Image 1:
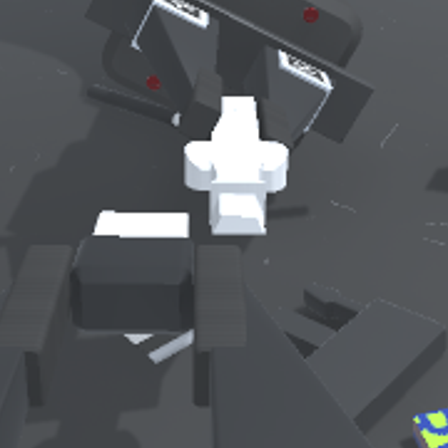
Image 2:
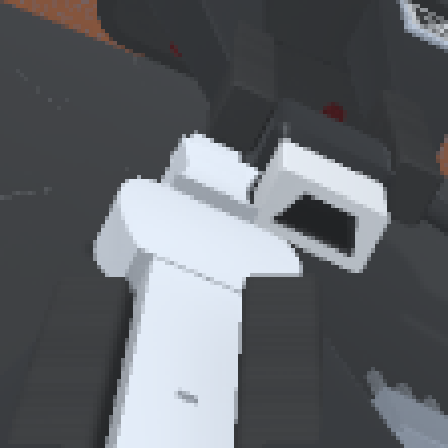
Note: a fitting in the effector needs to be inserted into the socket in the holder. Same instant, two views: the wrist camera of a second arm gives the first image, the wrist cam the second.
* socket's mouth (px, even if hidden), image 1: (144, 235)
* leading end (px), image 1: (238, 224)
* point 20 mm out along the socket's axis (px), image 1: (152, 190)
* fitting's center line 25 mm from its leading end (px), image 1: (236, 171)
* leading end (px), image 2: (211, 154)
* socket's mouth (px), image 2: (321, 222)
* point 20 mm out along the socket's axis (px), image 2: (326, 297)
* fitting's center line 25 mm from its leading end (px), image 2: (199, 242)
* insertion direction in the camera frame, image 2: [0.00, -0.33, 0.94]
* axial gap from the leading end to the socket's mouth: 0.1 mm
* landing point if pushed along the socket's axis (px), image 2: (211, 154)
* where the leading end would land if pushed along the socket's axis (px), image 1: (238, 225)

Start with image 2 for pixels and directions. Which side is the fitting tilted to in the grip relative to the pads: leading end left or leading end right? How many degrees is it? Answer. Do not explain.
0°

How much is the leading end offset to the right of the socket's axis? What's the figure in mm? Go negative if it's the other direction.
-14.4

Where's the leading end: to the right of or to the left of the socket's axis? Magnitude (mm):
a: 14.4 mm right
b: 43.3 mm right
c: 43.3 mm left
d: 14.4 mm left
d

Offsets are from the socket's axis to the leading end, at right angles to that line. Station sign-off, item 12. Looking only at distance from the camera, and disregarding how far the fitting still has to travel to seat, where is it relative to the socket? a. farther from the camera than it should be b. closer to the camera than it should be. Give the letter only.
b
